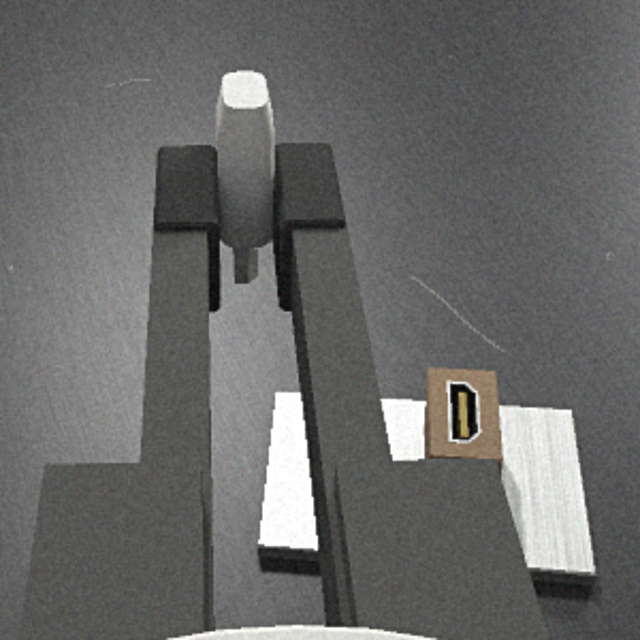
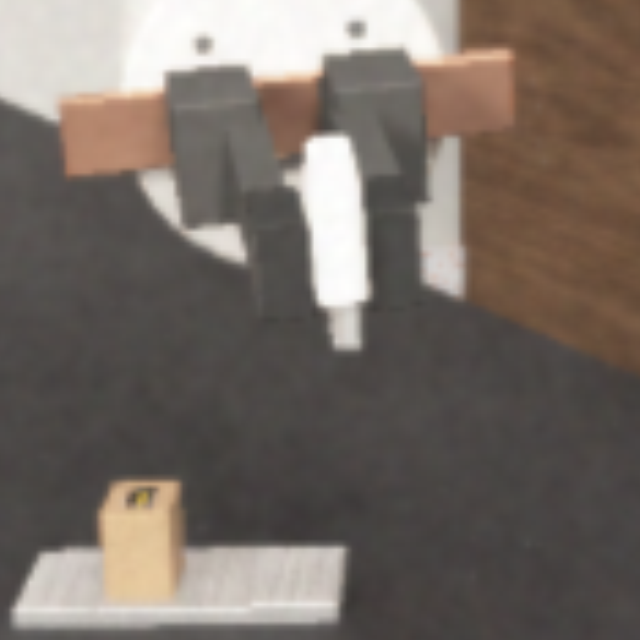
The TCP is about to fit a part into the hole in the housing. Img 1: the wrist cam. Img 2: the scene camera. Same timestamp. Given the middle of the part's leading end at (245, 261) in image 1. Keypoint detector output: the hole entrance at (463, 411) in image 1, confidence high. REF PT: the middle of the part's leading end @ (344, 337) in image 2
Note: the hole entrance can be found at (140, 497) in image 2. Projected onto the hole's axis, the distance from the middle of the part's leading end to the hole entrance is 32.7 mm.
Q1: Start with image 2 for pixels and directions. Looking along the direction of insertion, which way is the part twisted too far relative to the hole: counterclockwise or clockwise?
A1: counterclockwise

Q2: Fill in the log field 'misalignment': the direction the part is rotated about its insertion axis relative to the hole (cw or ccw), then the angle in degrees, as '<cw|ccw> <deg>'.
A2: ccw 9

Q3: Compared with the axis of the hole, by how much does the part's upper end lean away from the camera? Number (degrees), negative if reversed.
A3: -5

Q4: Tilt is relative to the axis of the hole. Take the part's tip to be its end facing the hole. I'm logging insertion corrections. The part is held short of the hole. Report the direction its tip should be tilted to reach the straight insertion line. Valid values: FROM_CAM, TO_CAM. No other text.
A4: TO_CAM

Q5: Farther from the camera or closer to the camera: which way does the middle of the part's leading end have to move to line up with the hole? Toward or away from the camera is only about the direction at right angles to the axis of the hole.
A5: farther

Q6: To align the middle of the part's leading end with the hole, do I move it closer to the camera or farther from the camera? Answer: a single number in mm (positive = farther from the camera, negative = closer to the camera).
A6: 9.3

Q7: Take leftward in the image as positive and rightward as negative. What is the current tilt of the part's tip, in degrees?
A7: -3°

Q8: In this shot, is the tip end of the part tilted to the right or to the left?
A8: It's tilted to the right.
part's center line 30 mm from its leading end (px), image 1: (244, 125)
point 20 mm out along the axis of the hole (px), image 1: (470, 340)
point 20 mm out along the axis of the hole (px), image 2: (134, 399)
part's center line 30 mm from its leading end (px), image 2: (332, 184)
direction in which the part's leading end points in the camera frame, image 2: [0.08, 0.88, 0.48]
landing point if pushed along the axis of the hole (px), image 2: (350, 500)
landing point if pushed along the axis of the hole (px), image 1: (253, 378)

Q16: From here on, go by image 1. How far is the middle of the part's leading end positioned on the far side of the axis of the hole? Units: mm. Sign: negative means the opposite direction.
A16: 6.5

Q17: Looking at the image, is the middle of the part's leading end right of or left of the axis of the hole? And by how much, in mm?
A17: left, 42.1 mm

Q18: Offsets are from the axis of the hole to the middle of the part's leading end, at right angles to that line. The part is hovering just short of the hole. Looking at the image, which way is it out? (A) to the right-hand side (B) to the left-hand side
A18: B
